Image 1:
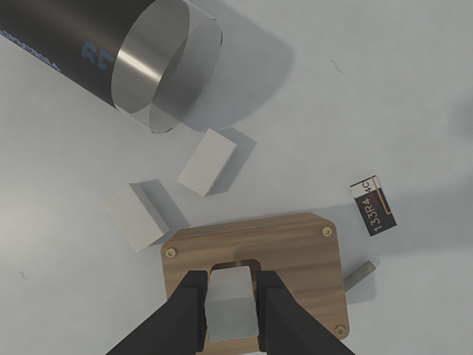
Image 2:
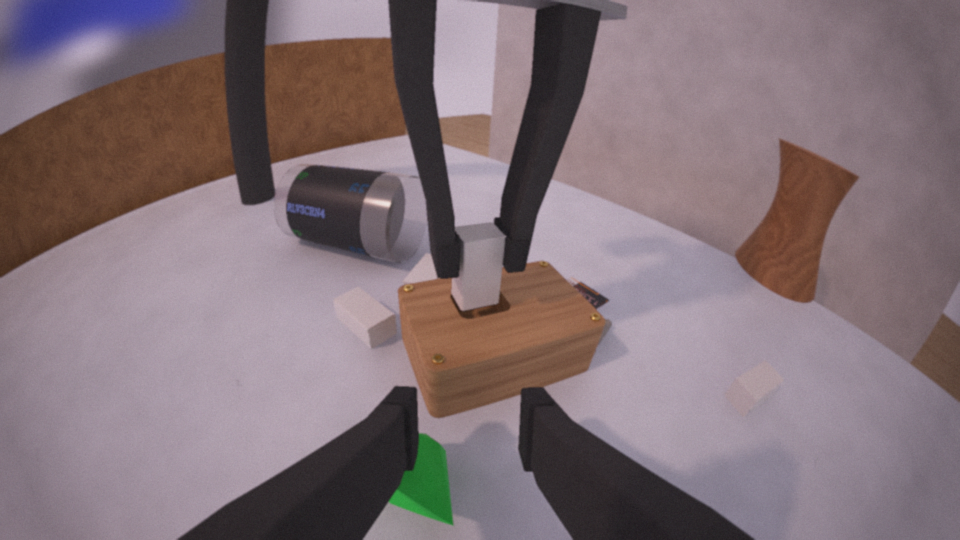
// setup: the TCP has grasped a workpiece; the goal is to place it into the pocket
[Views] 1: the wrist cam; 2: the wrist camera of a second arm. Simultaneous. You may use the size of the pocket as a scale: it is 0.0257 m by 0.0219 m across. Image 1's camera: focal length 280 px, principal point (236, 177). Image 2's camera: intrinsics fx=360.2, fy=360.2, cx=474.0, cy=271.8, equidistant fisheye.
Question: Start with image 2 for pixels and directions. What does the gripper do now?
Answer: Move the workpiece 2.7 mm right. Then guide it straight in.
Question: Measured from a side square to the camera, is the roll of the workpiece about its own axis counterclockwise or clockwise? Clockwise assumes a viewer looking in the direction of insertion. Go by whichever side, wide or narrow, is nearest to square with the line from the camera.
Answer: Counterclockwise
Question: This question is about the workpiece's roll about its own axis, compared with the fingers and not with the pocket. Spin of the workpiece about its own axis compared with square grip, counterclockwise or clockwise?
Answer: Counterclockwise
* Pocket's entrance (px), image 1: (237, 283)
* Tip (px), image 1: (232, 283)
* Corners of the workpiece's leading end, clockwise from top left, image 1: (211, 270), (249, 265), (253, 295), (215, 300)
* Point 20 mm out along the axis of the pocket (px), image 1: (238, 300)
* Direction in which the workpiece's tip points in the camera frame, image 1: [-0.01, 0.00, 1.00]
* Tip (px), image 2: (474, 297)
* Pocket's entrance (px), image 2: (480, 301)
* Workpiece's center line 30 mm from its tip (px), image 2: (478, 242)
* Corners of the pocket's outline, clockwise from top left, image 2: (447, 293), (494, 284), (513, 309), (462, 320)
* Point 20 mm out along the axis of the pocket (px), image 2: (482, 266)
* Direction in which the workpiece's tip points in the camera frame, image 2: [-0.05, 0.83, 0.55]
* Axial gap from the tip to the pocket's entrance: 1.8 mm
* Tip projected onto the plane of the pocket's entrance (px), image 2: (474, 300)
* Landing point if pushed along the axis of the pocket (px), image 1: (232, 281)
